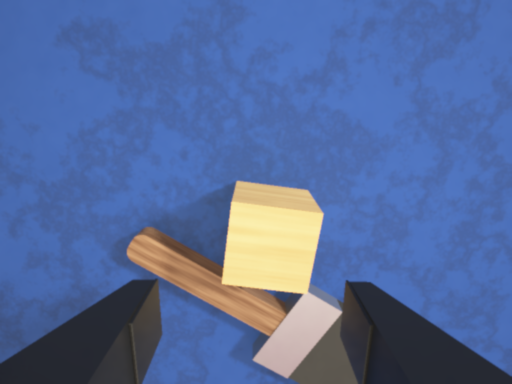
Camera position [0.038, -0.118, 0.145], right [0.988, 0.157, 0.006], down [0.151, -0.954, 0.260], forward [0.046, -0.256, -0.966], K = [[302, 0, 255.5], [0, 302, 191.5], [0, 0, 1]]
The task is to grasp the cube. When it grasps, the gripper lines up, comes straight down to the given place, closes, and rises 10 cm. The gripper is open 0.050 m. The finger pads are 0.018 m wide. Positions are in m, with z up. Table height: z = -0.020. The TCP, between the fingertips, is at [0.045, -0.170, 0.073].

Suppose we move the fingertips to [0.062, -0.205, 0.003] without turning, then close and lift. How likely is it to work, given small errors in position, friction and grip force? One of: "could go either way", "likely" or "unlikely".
unlikely

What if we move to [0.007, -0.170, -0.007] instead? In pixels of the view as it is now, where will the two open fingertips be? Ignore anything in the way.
[133, 201] and [228, 202]

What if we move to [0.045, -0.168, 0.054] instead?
[177, 267] and [327, 268]

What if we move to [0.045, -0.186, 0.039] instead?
[183, 288] and [308, 289]

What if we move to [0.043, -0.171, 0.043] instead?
[176, 257] and [311, 258]

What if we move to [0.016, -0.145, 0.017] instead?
[134, 166] and [251, 167]
